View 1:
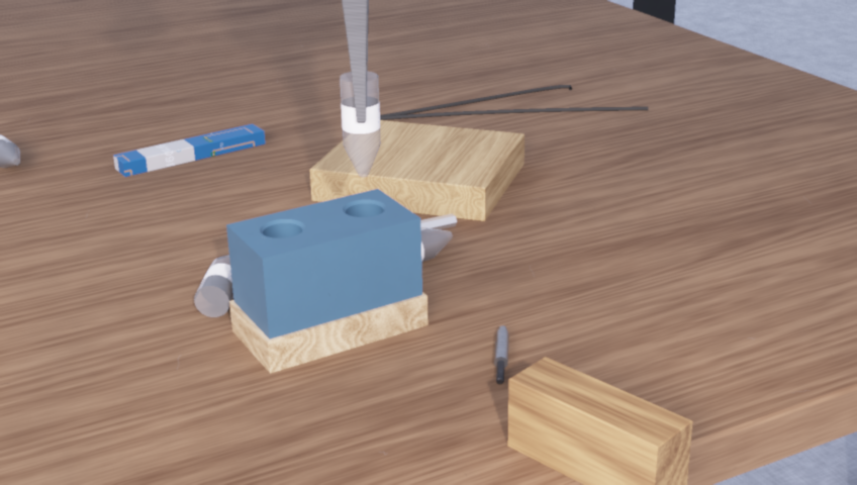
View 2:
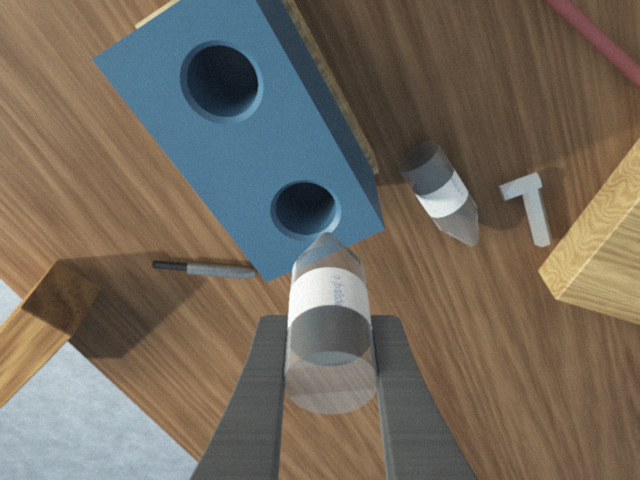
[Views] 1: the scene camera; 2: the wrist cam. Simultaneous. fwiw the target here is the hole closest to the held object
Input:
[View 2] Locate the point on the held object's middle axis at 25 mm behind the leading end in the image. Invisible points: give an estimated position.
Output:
(328, 292)

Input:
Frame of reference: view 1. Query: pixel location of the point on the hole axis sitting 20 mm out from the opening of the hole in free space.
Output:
(362, 173)

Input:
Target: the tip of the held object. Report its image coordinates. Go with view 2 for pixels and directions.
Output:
(327, 238)

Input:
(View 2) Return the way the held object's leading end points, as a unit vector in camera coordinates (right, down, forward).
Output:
[0.00, -0.56, 0.83]

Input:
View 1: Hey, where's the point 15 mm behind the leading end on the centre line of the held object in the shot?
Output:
(362, 149)

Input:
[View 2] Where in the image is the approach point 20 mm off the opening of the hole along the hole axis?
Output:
(304, 246)

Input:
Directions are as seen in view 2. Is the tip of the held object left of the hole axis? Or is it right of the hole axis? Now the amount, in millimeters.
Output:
7.0 mm right

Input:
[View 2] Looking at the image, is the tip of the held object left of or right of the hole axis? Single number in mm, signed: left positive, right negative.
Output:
-7.0

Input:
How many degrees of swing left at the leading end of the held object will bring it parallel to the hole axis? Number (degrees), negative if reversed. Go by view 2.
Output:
0

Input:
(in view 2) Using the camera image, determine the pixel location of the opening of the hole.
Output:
(305, 211)

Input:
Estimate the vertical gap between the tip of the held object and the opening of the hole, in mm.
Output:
16.1

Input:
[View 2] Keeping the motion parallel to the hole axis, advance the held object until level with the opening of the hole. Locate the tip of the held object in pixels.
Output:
(326, 211)

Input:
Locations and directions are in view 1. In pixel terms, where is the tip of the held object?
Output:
(363, 175)

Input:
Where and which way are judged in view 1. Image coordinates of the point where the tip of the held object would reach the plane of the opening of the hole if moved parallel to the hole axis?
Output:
(364, 203)

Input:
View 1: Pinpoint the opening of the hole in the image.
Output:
(364, 208)

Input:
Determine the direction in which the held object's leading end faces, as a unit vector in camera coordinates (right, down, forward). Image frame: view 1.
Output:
[0.02, 0.91, 0.42]
